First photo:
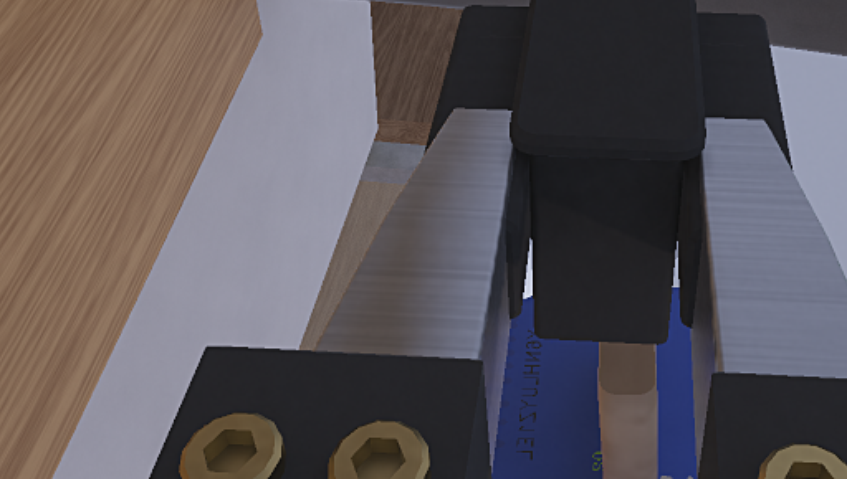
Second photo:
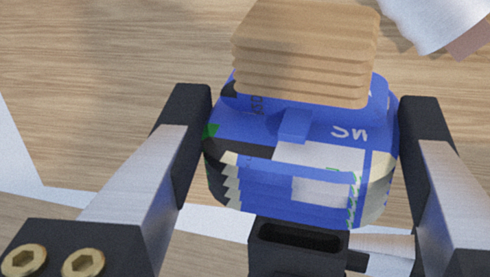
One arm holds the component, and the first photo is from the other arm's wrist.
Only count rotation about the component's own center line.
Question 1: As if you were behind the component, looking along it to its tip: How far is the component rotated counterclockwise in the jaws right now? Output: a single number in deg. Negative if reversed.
-9
